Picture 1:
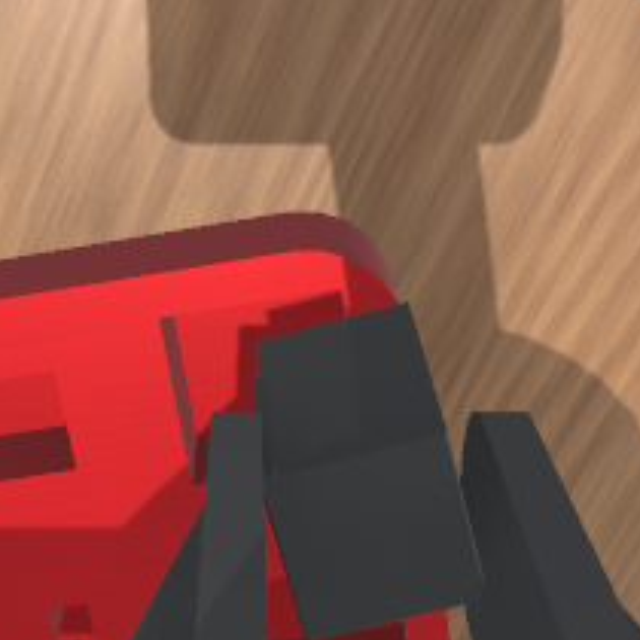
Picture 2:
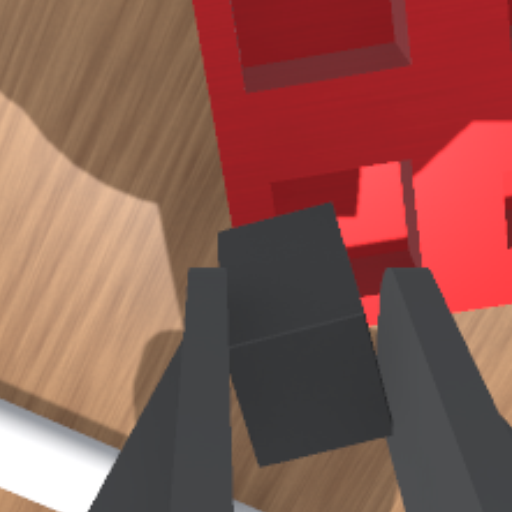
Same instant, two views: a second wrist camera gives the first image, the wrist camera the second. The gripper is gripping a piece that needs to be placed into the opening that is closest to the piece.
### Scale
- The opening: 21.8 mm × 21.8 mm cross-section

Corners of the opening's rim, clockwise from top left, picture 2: x=270, y=182, x=411, y=159, x=424, y=287, x=290, y=308
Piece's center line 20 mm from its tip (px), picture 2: x=298, y=324
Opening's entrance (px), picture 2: x=349, y=236
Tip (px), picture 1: x=351, y=391
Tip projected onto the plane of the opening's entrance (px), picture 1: x=348, y=370
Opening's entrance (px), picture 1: x=265, y=389
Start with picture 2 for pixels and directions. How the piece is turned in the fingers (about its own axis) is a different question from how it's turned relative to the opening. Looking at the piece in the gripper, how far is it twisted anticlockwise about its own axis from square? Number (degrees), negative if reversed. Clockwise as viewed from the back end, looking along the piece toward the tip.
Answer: 16
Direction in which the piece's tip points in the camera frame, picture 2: [-0.01, -0.42, 0.91]
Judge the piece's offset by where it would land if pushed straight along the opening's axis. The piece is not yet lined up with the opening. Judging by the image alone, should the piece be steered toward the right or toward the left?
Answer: Toward the right
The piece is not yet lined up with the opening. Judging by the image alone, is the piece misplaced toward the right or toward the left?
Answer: Toward the left
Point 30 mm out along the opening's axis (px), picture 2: x=374, y=316
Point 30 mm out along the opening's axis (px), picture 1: x=266, y=489
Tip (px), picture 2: x=288, y=268
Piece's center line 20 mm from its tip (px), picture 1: x=361, y=458
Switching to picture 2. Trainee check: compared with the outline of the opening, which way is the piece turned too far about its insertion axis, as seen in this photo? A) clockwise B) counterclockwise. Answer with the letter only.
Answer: B
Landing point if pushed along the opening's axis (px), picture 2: x=285, y=250
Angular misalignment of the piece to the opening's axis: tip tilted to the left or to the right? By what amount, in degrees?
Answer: 0°
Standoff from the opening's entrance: 7 mm
